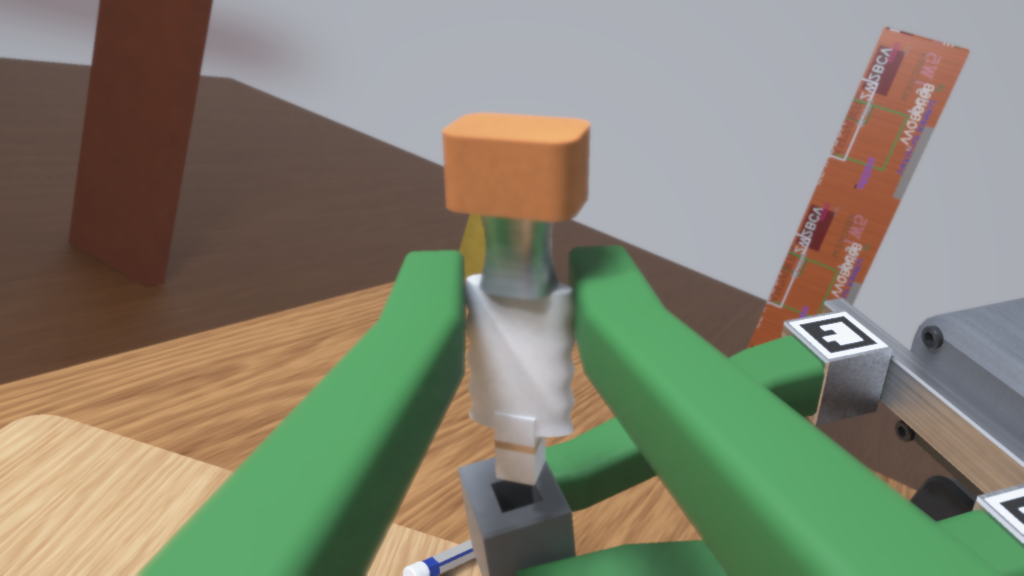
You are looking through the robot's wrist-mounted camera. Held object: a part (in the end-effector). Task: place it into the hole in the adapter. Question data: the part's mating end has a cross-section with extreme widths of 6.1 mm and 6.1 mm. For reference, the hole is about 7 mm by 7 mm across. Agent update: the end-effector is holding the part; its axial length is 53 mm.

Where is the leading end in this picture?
(521, 470)
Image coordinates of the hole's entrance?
(516, 492)
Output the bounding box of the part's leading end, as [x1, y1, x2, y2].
[495, 454, 545, 486]
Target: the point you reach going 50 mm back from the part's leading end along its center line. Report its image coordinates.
(517, 153)
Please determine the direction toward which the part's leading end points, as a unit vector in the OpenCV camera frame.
[0.01, 0.90, 0.43]
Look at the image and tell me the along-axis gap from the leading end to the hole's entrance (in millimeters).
9 mm
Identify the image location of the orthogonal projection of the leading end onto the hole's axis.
(510, 450)
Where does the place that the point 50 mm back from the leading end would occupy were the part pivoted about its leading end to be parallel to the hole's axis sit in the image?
(481, 170)
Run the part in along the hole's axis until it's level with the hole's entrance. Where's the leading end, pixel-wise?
(526, 512)
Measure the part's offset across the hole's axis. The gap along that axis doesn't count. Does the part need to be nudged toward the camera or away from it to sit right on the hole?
Away from it
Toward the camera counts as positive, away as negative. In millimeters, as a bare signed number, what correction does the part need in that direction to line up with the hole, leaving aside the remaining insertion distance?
-5
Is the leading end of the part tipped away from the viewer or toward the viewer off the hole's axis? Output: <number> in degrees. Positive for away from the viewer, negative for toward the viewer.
-6
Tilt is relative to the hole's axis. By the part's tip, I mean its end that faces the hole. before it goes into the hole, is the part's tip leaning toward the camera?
yes
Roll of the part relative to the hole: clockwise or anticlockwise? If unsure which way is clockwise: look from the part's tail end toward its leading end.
clockwise
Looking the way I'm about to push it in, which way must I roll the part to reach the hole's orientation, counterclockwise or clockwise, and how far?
Counterclockwise, 34°.
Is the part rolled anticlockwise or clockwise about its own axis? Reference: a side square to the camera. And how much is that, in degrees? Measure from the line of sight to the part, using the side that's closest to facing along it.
clockwise, 18 degrees
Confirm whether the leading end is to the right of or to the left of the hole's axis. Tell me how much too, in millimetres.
right, 1 mm
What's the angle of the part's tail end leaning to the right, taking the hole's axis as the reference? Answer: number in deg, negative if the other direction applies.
+5
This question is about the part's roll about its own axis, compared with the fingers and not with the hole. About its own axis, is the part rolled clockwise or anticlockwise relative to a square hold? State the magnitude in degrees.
clockwise, 20 degrees
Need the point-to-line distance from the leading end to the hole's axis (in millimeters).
5 mm
